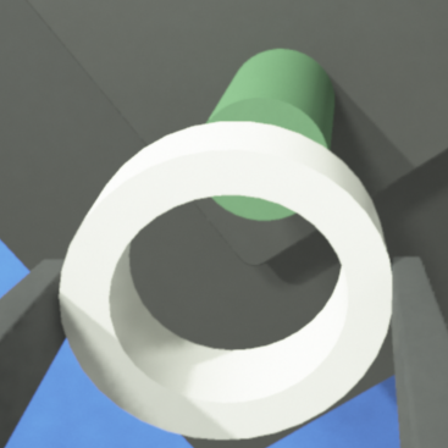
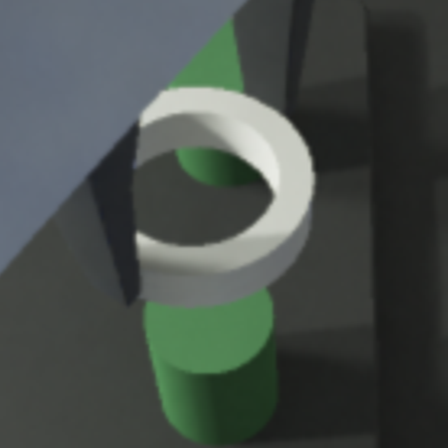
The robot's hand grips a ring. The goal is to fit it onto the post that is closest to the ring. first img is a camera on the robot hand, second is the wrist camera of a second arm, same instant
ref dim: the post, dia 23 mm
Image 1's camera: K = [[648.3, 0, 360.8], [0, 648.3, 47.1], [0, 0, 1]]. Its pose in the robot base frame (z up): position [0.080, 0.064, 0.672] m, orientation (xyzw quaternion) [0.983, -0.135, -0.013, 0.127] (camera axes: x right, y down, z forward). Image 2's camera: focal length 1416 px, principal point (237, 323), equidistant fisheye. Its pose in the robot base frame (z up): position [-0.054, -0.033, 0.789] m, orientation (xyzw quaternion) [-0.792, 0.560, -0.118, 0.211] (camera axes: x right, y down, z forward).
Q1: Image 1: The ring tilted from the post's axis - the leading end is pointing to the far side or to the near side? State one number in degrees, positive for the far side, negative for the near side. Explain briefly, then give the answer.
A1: If it were straight, the ring would be seen about 34° from end-on
It's seen about 32° from end-on
Its tail end leans 34 - 32 = 2° to the near side, so its leading end points to the far side
So: 2
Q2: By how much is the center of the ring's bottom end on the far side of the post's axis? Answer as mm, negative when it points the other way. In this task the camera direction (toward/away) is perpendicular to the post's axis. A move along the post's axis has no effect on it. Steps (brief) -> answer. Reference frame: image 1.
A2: Image 1: leading end at (237, 259), post at (262, 160)
Image 2: leading end at (194, 211), post at (208, 315)
Let g be the gap along the axis, d the offset away from image 1's camera, and s the offset to the right in image 1
s ≈ 1.0 mm
In image 1 it looks 12.5 mm out along the axis: 0.43 g + 0.9 d - 0.01 s = 12.5
In image 2 it looks 16.6 mm out along the axis: 0.48 g - 0.78 d + 0.41 s = 16.6
Solving: g = 31.7 mm, d = -1.2 mm
So: -1.2
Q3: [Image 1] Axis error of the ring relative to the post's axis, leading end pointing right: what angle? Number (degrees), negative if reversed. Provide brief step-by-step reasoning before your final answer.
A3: Leading end at (237, 259)
10 mm back along its center line: (229, 309)
If it were straight, that would be at (221, 311)
The difference has a component of 6.9 px right
At about 9.1 px/mm, that's 6.9 / 9.1 = 0.8 mm
Its tail end leans asin(0.8 / 10) = 5° that way, so its leading end points left
So: -5
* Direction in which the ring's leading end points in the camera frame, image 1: [-0.09, -0.23, 0.97]
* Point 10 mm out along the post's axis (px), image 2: (204, 287)
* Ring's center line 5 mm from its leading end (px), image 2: (193, 191)
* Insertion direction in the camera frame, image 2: [0.05, 0.47, 0.88]
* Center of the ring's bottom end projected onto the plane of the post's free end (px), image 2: (208, 306)
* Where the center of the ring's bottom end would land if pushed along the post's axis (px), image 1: (270, 154)
